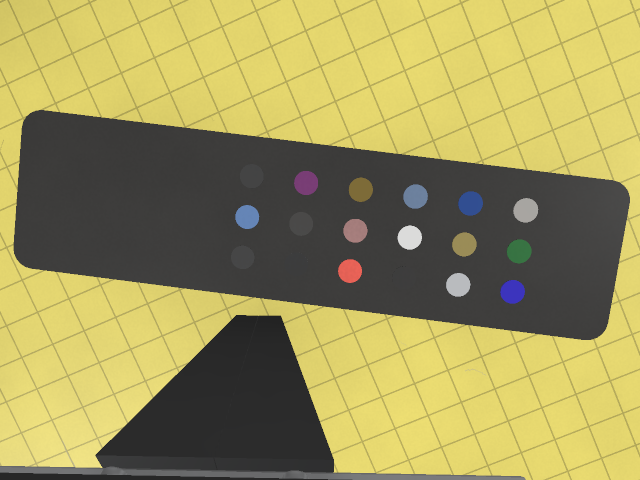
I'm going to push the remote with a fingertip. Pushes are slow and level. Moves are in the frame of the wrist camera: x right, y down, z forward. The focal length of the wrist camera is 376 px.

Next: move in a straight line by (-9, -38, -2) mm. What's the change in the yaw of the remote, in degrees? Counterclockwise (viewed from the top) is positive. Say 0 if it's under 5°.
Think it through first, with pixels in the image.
The push goes from (260, 325) to (231, 213).
In the image, it goes mostly up.
The center of mass is at (315, 224).
The push's line passes left of the center of mass.
Pushing up, left of the center of mass, turns it clockwise.
Answer: -18
